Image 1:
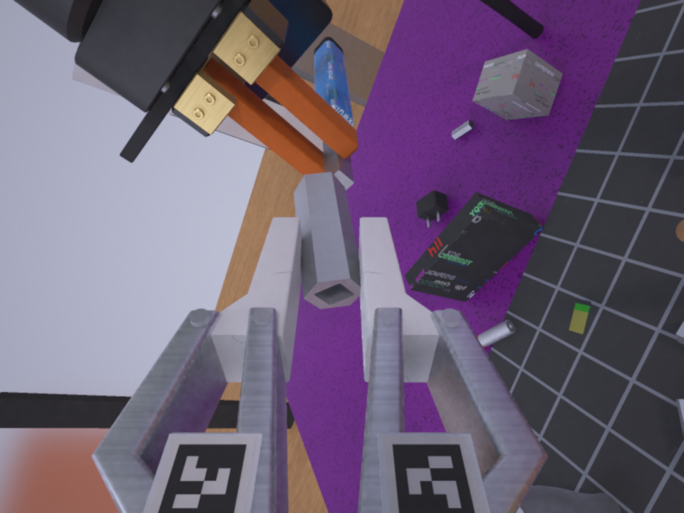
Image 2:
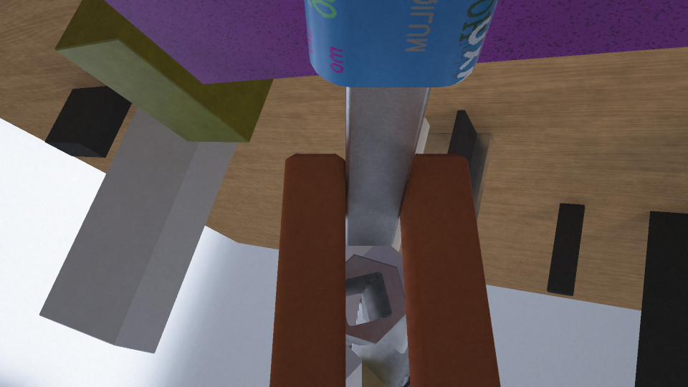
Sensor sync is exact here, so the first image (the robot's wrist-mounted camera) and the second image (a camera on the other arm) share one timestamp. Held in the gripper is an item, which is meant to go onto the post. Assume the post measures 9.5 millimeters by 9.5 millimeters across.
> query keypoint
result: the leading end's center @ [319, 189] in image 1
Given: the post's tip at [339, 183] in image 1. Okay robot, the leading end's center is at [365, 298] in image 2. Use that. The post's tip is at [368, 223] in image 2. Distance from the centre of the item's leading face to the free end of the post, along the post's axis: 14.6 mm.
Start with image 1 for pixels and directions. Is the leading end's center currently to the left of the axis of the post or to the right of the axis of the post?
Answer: left
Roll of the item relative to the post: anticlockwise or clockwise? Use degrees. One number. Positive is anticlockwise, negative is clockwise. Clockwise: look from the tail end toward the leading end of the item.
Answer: -14
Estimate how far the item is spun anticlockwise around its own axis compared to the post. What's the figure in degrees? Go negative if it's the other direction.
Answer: -14
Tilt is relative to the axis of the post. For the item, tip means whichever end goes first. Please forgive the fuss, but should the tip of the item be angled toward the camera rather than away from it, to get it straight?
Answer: No
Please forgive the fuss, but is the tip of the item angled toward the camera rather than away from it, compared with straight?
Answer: Yes
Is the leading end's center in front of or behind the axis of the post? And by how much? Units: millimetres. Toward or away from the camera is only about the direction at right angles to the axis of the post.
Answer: in front, 7.9 mm
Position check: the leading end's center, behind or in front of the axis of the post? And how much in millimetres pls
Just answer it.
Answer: in front, 7.9 mm
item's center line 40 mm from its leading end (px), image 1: [331, 275]
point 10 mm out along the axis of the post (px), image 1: [340, 197]
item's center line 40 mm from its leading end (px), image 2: [352, 310]
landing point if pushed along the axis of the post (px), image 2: [368, 278]
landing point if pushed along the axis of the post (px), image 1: [318, 168]
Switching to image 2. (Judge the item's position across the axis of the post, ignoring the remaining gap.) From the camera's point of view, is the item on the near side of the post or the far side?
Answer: The near side.
